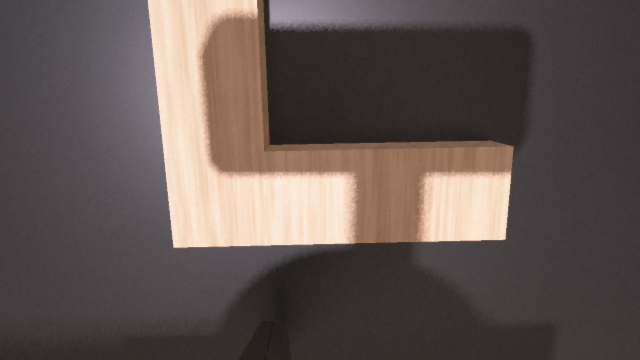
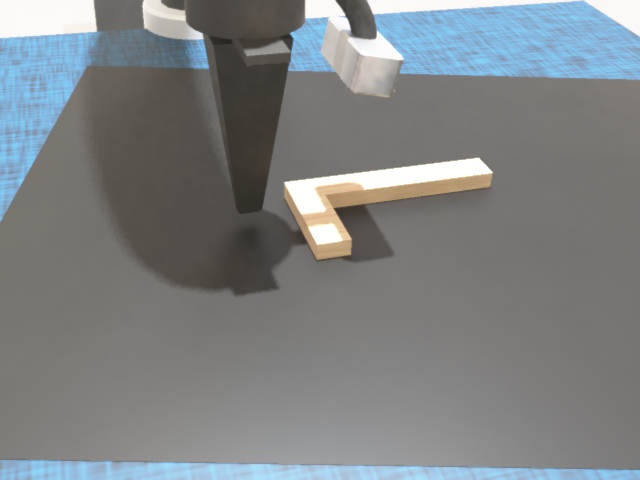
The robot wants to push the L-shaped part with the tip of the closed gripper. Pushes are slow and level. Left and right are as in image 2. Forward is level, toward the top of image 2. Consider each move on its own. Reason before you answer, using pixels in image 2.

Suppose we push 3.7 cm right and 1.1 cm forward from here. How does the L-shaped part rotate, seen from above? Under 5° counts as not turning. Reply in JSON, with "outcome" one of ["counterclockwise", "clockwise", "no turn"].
Center of mass: (371, 195)
Path: (249, 211) to (310, 202)
The line of the push goes through the center of mass.
That leaves almost no lever to turn it.
Answer: {"outcome": "no turn"}

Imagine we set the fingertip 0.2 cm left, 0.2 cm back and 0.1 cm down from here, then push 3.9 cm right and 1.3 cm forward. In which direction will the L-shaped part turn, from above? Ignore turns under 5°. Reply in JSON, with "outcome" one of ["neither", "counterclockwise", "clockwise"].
Center of mass: (371, 195)
Path: (245, 213) to (310, 204)
The line of the push goes through the center of mass.
That leaves almost no lever to turn it.
Answer: {"outcome": "neither"}

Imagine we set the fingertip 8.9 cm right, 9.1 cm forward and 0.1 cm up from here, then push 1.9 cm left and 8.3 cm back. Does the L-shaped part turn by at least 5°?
Center of mass: (371, 195)
Path: (387, 144) to (365, 206)
Looking along the push, its line passes 0.1 cm right of the center of mass.
That leaves almost no lever to turn it.
Answer: No

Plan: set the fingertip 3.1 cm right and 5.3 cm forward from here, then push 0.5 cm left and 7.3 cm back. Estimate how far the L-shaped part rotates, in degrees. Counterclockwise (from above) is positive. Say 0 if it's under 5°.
Center of mass: (371, 195)
Path: (302, 170) to (291, 230)
Looking along the push, its line passes 4.6 cm right of the center of mass.
Pushing on the right turns it counterclockwise.
Answer: 29

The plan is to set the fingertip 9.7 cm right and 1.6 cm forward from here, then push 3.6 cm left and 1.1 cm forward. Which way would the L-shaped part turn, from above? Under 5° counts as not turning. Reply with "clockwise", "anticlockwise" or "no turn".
Center of mass: (371, 195)
Path: (408, 201) to (349, 190)
The line of the push goes through the center of mass.
That leaves almost no lever to turn it.
Answer: no turn

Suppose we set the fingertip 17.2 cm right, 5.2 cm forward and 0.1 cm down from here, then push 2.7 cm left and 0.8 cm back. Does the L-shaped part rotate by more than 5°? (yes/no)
Center of mass: (371, 195)
Path: (517, 176) to (478, 182)
Looking along the push, its line passes 0.1 cm left of the center of mass.
That leaves almost no lever to turn it.
Answer: no

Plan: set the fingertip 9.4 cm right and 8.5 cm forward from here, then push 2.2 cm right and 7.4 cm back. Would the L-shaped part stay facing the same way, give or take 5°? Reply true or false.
Center of mass: (371, 195)
Path: (394, 149) to (439, 206)
Looking along the push, its line passes 3.6 cm left of the center of mass.
Pushing on the left turns it clockwise.
Answer: false

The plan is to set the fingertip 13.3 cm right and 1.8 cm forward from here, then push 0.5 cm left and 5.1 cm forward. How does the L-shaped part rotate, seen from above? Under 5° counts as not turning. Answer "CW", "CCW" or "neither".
Center of mass: (371, 195)
Path: (465, 201) to (446, 162)
Looking along the push, its line passes 5.7 cm right of the center of mass.
Pushing on the right turns it counterclockwise.
Answer: CCW
